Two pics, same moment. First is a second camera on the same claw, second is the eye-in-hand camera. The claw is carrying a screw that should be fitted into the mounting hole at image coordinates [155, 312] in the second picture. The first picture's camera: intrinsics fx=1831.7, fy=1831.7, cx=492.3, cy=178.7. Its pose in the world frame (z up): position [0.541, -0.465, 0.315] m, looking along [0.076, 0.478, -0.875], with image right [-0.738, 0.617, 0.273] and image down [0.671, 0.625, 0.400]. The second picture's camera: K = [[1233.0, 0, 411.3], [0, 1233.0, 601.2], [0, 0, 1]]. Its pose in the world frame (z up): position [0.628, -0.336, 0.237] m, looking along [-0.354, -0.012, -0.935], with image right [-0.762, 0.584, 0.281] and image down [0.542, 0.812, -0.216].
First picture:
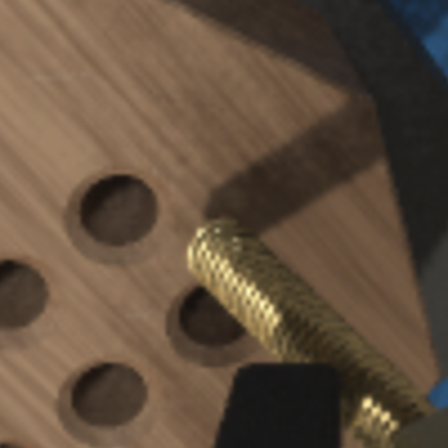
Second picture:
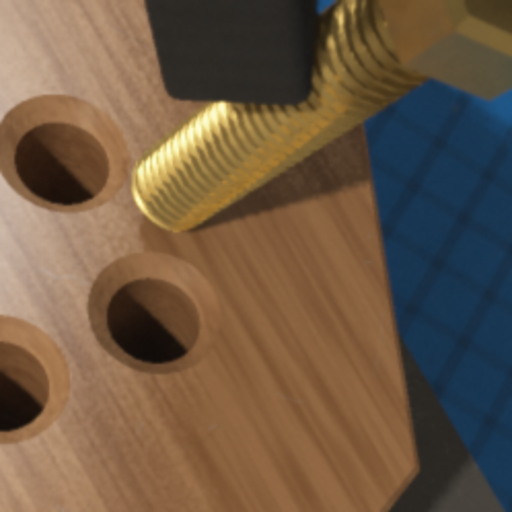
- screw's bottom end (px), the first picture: [216, 247]
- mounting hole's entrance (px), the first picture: [218, 321]
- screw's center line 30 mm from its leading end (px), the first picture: [362, 390]
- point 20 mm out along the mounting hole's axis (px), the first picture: [245, 409]
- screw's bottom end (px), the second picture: [168, 190]
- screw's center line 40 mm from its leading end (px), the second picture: [423, 10]
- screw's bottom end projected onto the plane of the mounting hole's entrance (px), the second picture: [165, 207]
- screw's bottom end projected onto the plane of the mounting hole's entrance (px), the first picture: [212, 235]

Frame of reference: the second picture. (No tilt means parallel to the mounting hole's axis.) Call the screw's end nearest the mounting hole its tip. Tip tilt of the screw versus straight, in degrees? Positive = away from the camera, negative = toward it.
+6.5°

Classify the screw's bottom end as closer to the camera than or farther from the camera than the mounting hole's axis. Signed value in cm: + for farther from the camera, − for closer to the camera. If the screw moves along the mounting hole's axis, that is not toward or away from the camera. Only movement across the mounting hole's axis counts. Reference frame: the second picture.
1.10

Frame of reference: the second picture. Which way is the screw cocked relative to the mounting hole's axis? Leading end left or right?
left

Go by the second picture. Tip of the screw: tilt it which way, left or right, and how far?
20.9° to the right
